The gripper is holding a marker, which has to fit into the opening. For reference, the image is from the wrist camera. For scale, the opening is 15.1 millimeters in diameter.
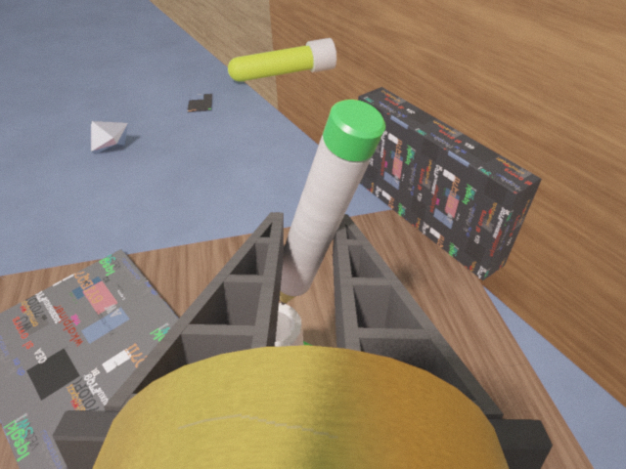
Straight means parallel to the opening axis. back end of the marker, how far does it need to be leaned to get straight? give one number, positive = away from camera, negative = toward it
+9°

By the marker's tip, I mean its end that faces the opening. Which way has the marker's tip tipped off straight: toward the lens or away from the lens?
Away from the lens, by 9°.

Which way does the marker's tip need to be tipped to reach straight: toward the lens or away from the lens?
Toward the lens, by 9°.

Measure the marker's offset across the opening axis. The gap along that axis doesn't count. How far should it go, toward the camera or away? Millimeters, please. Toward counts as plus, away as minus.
+1.8 mm

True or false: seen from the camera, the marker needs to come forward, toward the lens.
True

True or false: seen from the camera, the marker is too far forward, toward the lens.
False

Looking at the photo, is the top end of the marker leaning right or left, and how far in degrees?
Right, 14°

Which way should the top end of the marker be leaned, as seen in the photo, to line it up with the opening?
Left

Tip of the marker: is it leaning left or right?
Left.

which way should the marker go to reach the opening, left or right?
left

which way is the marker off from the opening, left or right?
right

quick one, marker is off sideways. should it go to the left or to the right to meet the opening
to the left
